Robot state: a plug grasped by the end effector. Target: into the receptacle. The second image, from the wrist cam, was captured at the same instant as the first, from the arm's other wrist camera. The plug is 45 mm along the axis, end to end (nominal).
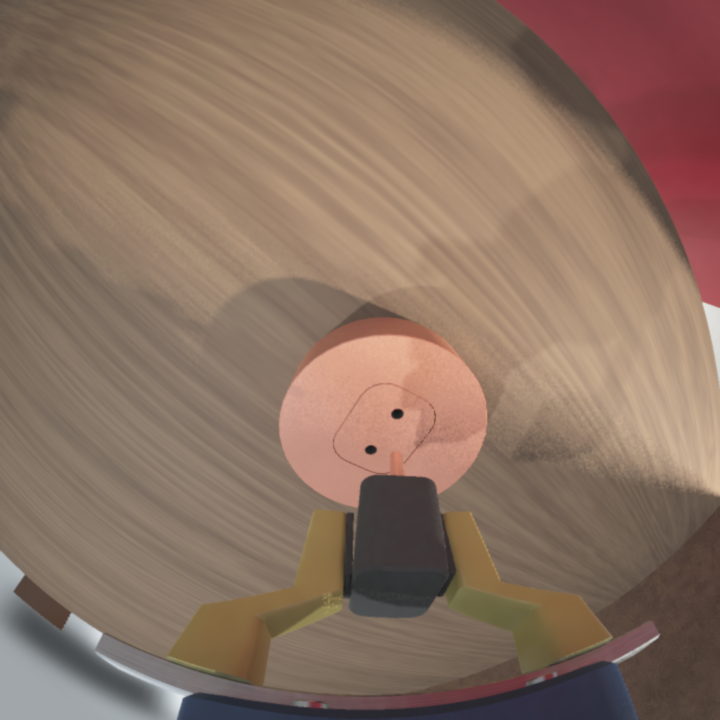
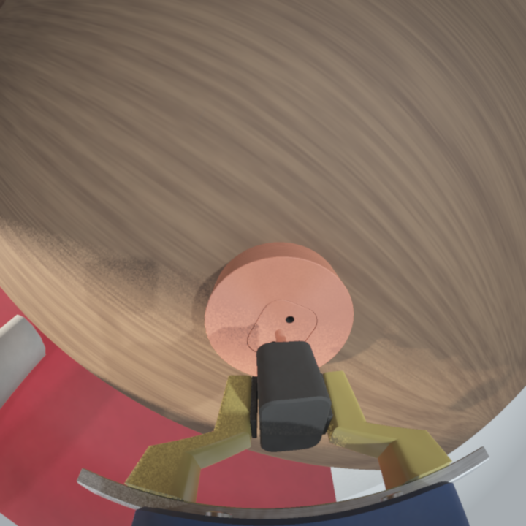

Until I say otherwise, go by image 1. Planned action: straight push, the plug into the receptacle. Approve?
No. Swing the plug's tail end 4° right and 3° closer to the camera, pivoting on its tip. Turn it 26° clockwise, as seen from its tail end. Shift the plug 1.4 mm left and 5.3 mm closer to the camera. Then guide it straight in.
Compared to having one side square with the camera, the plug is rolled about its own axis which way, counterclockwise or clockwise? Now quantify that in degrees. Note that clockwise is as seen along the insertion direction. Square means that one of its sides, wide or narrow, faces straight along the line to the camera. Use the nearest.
clockwise, 8°
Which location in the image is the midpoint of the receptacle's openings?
[383, 432]
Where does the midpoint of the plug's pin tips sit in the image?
[392, 475]
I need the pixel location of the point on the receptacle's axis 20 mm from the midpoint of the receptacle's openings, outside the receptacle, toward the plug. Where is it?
[387, 466]
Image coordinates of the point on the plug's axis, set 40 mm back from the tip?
[394, 580]
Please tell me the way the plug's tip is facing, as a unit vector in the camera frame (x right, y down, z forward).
[0.07, -0.42, 0.91]
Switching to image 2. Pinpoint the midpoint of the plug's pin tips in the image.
[279, 349]
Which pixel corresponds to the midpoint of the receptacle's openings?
[281, 332]
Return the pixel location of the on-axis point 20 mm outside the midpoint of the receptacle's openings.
[284, 357]
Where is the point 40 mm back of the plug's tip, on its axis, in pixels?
[291, 418]
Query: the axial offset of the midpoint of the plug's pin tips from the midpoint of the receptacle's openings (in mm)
19.1 mm
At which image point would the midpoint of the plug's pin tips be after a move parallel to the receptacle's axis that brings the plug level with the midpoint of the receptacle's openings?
[277, 325]
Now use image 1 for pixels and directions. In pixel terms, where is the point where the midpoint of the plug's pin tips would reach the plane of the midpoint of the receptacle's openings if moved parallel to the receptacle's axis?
[388, 443]
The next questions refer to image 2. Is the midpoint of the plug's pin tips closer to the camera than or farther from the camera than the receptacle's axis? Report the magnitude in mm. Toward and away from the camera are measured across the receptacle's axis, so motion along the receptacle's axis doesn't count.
closer, 5.1 mm
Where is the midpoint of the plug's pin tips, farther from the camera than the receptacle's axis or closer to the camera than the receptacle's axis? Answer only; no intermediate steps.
closer
